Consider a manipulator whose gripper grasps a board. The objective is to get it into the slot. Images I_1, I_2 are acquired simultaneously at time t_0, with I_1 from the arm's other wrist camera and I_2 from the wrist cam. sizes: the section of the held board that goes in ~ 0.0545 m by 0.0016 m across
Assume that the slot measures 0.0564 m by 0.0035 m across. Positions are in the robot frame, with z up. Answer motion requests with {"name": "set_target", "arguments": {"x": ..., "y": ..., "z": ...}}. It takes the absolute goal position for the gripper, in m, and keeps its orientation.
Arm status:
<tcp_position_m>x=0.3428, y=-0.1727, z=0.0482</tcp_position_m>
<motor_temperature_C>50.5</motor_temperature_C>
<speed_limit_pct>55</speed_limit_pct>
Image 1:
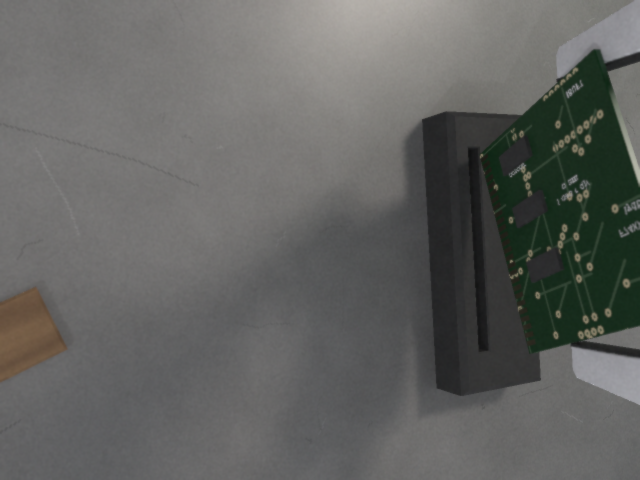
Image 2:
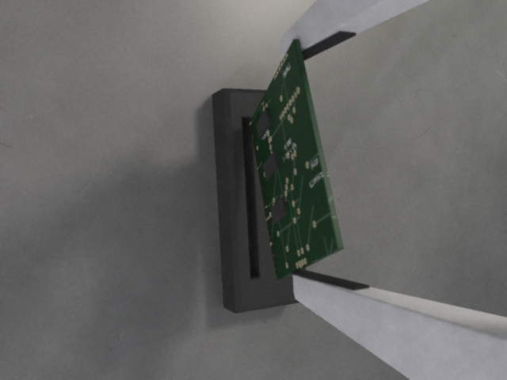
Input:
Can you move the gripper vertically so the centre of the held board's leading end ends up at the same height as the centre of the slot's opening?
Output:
{"name": "set_target", "arguments": {"x": 0.3428, "y": -0.1727, "z": 0.0379}}
